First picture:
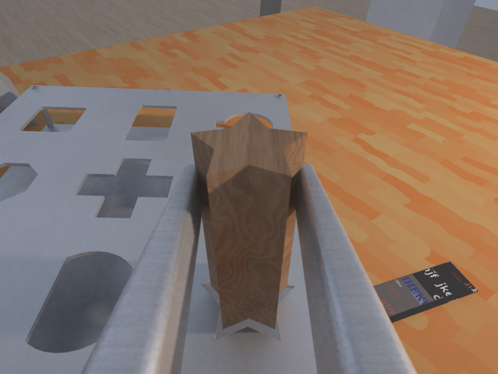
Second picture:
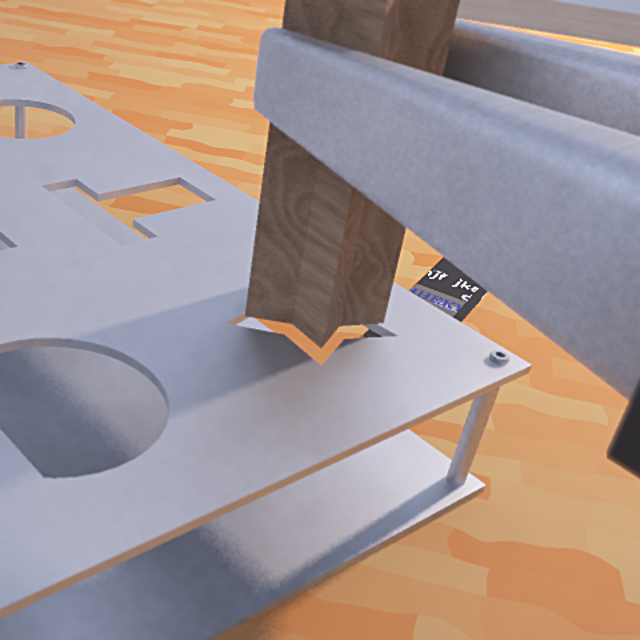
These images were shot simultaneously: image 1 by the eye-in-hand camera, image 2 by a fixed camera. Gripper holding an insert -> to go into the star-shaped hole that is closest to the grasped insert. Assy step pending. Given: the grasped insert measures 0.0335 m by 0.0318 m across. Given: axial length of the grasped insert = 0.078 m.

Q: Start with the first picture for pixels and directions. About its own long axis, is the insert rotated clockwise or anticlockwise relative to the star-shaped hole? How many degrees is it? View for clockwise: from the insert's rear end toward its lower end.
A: 0°
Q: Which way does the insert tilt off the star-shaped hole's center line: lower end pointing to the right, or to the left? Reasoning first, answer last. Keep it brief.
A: Lower end at (248, 296)
50 mm back along its center line: (248, 215)
If it were straight, that would be at (254, 215)
The difference has a component of 5.7 px to the left
At about 3.03 px/mm, that's 5.7 / 3.03 = 1.9 mm
Its rear end leans asin(1.9 / 50) = 2° that way, so its lower end points to the right
So: right
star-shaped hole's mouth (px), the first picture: (247, 299)
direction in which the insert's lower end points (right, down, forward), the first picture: [0.00, 0.75, 0.66]
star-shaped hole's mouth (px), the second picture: (309, 314)
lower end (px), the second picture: (311, 307)
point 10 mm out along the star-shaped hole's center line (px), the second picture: (316, 278)
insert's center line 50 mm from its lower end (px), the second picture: (347, 105)
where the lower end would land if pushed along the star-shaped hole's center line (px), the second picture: (310, 314)
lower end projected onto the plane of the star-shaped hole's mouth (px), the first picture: (248, 299)
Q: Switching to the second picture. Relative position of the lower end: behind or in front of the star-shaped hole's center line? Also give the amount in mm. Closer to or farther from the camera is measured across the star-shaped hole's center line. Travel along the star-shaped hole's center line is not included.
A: behind, 0.3 mm
